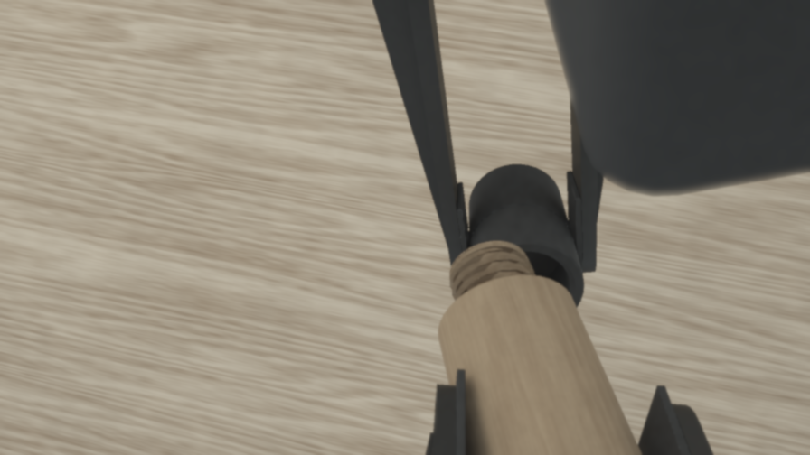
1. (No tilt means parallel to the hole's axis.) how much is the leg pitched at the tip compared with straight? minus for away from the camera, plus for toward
+12°
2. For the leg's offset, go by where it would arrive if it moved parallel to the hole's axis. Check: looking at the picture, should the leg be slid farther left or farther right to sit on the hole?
Farther right
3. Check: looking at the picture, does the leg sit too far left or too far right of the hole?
Too far left
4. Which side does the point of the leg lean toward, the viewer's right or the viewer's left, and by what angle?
The viewer's left, 11°
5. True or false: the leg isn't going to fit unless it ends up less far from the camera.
False
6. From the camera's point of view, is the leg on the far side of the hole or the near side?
The near side
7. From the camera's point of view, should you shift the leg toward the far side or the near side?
The far side
